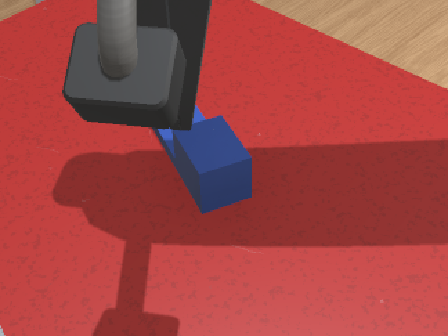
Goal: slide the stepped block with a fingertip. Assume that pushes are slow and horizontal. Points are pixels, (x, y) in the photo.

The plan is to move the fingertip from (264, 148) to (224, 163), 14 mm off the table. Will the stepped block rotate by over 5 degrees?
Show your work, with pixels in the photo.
In the photo, it goes mostly left.
The center of mass is at (203, 154).
The push's line passes below the center of mass.
Pushing left, below the center of mass, turns it clockwise.
Answer: Yes
